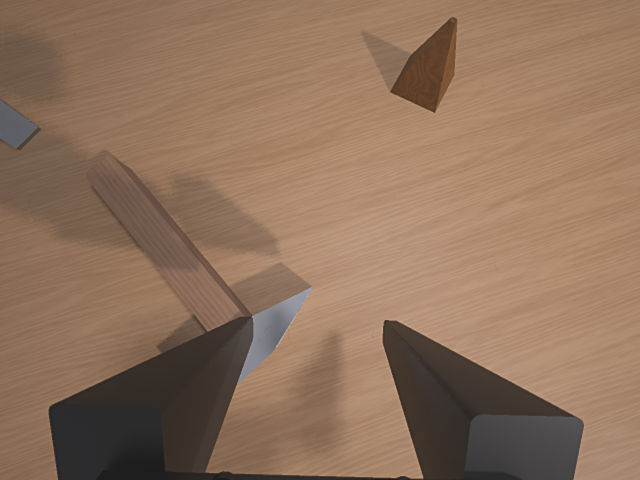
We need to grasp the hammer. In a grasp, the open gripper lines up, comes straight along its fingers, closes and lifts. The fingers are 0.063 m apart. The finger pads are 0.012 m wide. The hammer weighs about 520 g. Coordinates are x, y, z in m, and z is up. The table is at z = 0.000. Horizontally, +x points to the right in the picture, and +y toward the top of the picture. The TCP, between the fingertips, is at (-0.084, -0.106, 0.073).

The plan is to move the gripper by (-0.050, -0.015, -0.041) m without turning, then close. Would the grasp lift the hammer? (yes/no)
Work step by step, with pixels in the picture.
Open fingertips: (187, 345) and (289, 348)
Their height above the table: 0.032 m
Way in: clear.
Between the pads: nothing. They close 0.003 m short of it.
Answer: no
